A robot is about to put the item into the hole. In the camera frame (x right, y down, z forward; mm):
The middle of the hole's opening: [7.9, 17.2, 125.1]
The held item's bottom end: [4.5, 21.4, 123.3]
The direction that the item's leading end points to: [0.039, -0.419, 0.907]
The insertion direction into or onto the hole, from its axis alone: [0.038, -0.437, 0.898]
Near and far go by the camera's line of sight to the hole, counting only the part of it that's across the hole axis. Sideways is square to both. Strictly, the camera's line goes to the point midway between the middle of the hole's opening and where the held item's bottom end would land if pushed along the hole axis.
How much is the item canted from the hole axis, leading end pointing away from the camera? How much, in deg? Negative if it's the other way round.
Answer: 1
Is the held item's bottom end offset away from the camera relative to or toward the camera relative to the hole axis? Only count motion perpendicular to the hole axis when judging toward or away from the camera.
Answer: away
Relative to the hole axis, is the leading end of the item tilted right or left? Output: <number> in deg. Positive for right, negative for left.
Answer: 0
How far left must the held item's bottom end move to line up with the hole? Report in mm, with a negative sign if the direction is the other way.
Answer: -3.3
